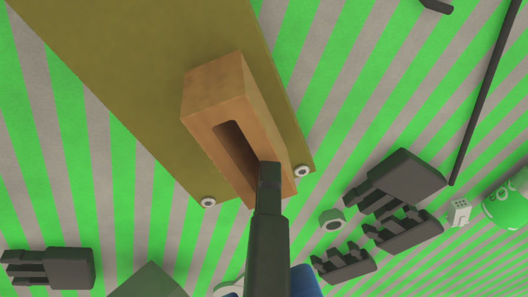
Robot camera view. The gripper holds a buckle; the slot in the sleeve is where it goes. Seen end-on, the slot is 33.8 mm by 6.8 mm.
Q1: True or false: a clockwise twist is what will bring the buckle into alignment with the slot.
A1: False
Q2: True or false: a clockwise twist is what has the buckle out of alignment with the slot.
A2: True
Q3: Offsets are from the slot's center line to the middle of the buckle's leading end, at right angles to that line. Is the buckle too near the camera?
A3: No
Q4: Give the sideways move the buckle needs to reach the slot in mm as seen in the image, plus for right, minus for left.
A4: -4 mm
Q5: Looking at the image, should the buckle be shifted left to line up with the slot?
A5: Yes
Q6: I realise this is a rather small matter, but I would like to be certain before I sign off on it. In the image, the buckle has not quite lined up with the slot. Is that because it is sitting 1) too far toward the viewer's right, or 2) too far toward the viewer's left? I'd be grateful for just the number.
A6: 1
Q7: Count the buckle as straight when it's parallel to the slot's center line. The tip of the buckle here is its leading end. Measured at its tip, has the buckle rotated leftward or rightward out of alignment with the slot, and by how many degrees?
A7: Rightward, 9°
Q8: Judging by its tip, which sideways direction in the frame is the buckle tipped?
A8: Right
